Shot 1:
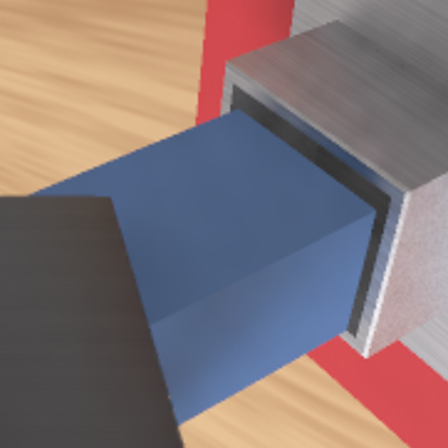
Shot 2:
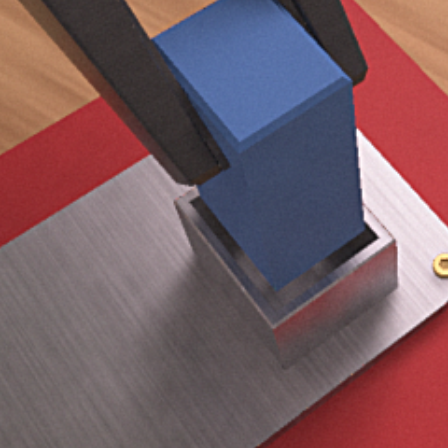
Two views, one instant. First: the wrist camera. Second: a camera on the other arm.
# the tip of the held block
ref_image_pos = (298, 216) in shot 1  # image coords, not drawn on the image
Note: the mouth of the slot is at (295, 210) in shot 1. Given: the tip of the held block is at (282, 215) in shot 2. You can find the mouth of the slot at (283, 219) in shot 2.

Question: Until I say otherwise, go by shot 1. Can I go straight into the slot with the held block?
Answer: Yes. It's lined up and straight, so push it straight in.
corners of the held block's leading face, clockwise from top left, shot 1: (248, 116), (374, 209), (347, 317), (233, 222)
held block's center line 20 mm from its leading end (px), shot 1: (166, 280)
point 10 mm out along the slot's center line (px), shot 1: (232, 241)
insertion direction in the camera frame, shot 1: [0.83, -0.39, 0.39]
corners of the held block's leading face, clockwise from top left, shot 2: (208, 199), (286, 148), (358, 231), (278, 287)
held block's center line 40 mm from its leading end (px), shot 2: (251, 79)
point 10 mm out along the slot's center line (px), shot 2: (277, 190)
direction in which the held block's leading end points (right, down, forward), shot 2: [-0.02, 0.52, 0.85]
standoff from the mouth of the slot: 0.2 mm
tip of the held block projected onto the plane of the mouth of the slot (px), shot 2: (282, 215)
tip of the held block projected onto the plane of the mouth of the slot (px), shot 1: (299, 215)
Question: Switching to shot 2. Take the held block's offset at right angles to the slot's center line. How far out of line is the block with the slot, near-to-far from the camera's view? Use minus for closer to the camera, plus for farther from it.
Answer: +0.8 mm
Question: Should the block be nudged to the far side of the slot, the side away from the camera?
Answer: No
